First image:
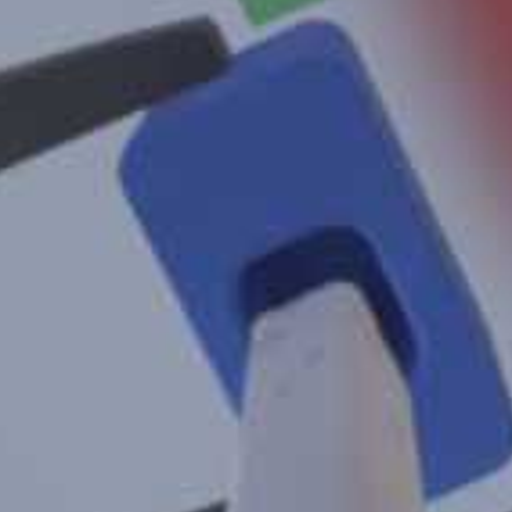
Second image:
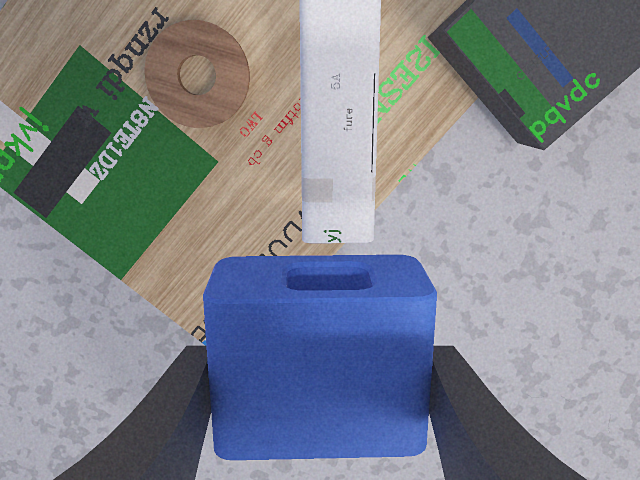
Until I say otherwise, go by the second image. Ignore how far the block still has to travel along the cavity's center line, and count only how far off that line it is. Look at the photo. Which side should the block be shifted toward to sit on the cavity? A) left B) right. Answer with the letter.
A

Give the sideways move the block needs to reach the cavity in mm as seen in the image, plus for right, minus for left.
-2 mm

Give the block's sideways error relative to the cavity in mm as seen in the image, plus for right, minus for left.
+2 mm
